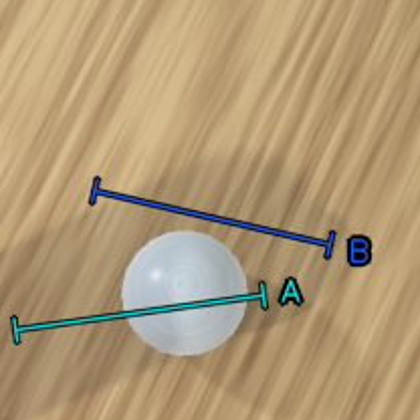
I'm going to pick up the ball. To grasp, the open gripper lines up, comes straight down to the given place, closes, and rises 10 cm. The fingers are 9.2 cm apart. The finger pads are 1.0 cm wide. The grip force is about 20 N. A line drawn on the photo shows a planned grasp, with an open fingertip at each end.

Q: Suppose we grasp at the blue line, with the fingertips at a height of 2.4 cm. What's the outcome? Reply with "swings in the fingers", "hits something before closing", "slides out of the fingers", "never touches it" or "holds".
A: never touches it
